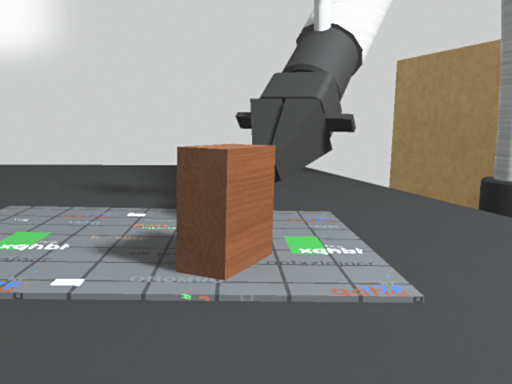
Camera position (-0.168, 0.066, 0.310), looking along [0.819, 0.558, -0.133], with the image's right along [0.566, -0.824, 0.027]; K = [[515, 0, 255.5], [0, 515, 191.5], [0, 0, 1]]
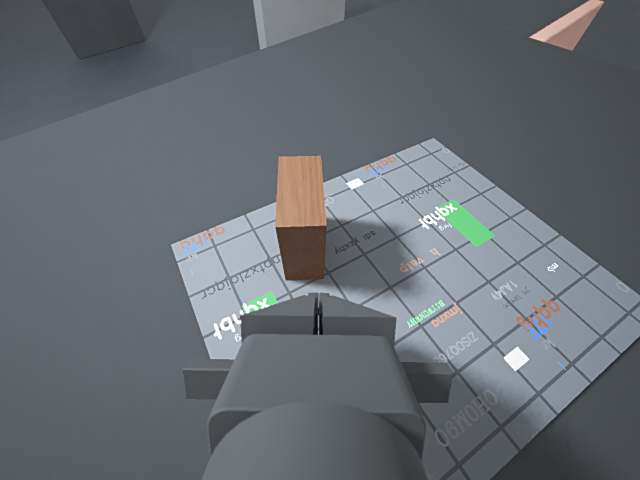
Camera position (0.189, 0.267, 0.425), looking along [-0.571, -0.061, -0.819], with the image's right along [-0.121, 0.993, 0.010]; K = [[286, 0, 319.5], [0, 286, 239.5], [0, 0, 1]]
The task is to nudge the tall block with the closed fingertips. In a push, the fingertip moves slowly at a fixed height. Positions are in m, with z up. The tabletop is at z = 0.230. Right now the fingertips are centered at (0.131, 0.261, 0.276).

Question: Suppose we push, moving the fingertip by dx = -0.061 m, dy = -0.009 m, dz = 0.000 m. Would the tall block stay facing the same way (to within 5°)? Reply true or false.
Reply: false

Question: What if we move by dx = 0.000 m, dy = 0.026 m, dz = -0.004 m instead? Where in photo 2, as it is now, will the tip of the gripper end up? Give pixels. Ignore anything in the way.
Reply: (365, 317)
